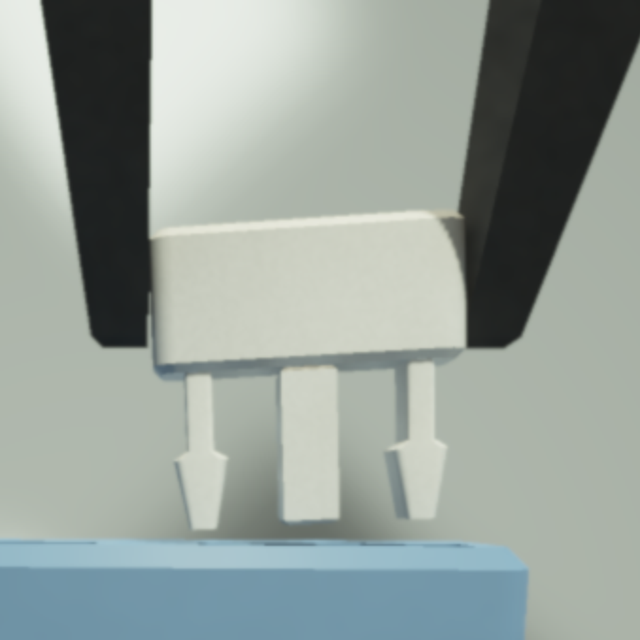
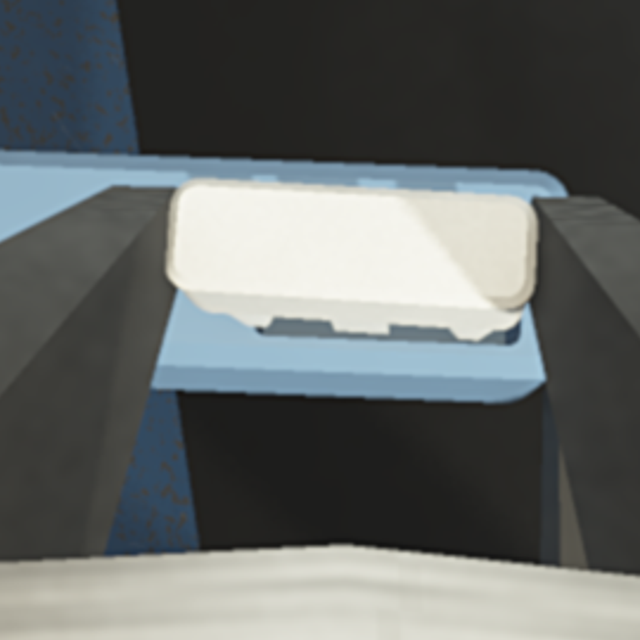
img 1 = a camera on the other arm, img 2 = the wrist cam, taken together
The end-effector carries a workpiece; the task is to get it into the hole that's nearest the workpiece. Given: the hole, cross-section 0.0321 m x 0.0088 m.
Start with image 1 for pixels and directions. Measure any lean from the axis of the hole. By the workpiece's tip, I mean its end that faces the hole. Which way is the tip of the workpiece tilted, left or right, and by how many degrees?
Right, 3.0 degrees
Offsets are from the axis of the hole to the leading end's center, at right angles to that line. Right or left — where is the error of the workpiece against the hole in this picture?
Left
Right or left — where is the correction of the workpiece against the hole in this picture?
Right
